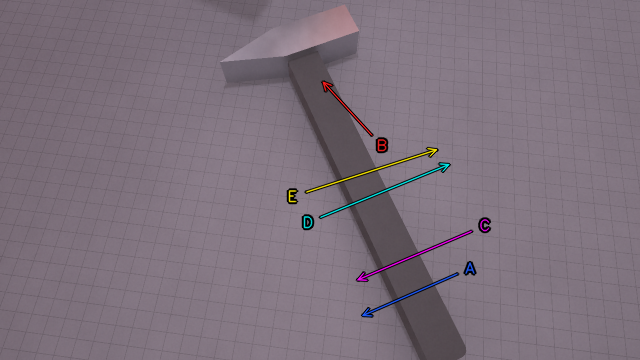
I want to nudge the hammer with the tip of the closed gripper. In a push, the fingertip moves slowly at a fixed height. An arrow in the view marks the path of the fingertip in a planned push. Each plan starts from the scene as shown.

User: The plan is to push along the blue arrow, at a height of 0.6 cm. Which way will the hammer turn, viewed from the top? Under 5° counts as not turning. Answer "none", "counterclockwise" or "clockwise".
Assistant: clockwise

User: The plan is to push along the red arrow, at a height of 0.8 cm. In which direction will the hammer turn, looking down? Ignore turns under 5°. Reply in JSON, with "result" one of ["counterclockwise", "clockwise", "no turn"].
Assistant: {"result": "clockwise"}

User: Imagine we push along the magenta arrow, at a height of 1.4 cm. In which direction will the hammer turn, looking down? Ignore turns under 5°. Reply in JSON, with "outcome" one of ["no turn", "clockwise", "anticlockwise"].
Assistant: {"outcome": "clockwise"}
